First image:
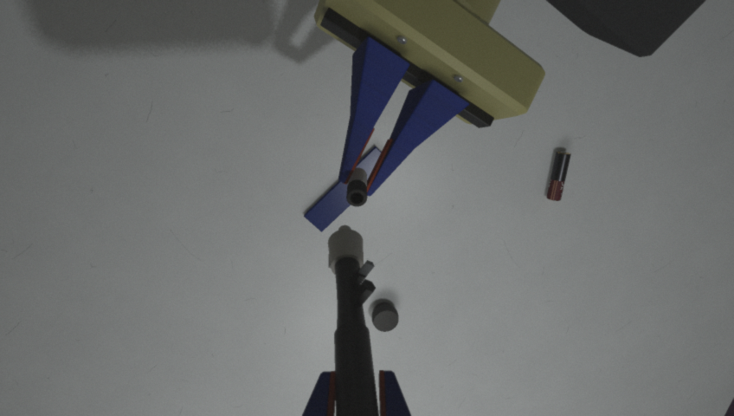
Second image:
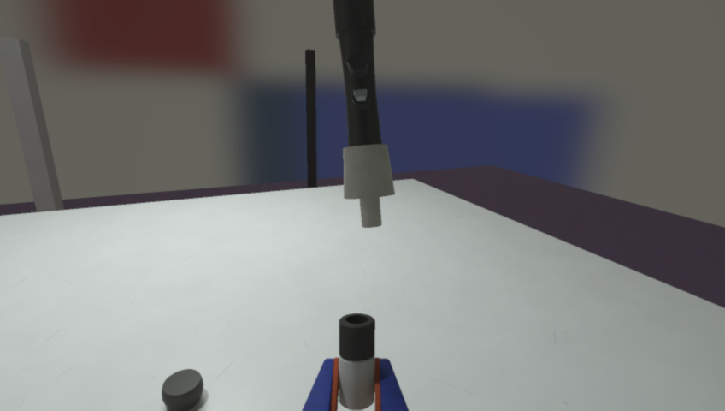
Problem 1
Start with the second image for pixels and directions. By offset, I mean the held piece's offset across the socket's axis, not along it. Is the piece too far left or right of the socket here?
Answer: right
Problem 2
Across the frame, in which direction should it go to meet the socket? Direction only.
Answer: left
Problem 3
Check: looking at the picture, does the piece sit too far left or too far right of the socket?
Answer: Too far right
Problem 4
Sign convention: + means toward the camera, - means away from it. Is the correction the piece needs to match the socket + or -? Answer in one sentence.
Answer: The correction is +.
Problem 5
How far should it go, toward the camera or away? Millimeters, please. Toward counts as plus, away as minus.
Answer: +2.4 mm
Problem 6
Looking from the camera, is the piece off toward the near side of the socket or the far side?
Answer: Far side
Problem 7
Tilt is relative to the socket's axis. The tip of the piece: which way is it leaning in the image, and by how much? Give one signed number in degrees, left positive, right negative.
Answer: -5°
